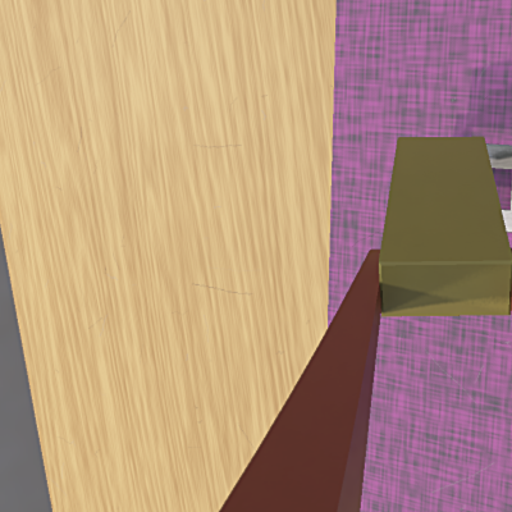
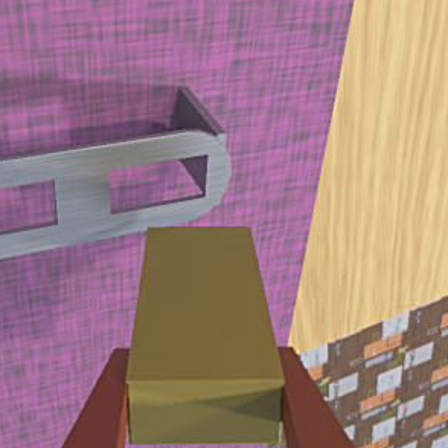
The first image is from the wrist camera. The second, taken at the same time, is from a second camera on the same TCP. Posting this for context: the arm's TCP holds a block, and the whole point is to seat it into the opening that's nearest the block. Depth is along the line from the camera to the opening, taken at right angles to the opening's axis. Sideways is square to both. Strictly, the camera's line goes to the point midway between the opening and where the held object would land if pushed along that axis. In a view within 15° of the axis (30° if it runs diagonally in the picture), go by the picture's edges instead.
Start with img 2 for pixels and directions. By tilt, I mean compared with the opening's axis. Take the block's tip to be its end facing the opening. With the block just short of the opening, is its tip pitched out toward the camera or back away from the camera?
Back away from the camera
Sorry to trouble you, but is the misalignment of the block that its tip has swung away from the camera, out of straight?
Yes
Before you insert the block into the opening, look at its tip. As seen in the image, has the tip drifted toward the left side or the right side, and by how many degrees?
The right side, 11 degrees
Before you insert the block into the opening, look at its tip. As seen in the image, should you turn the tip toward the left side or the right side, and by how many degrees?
The left side, 11 degrees
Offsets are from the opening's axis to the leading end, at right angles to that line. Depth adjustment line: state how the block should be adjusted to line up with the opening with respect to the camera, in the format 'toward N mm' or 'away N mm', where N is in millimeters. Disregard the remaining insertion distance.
toward 13.4 mm
